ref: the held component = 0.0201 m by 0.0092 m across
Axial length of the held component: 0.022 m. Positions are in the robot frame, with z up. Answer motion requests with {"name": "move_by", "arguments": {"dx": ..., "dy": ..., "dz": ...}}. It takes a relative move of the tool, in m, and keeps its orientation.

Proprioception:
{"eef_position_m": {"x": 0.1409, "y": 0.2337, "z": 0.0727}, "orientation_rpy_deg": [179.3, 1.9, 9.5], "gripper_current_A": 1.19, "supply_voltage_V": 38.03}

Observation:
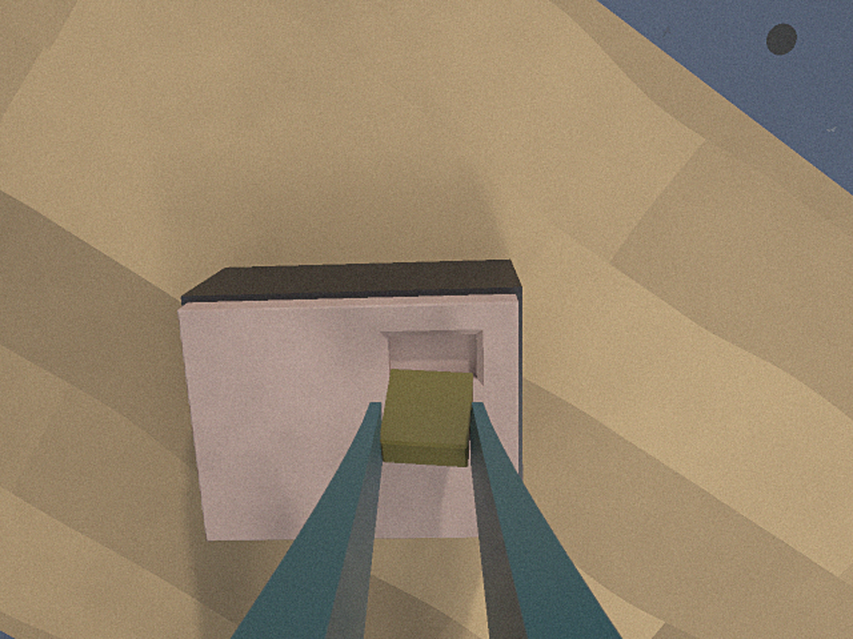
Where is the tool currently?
{"x": 0.1409, "y": 0.2337, "z": 0.0727}
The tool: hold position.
{"name": "move_by", "arguments": {"dx": 0.0000, "dy": 0.0000, "dz": 0.0000}}
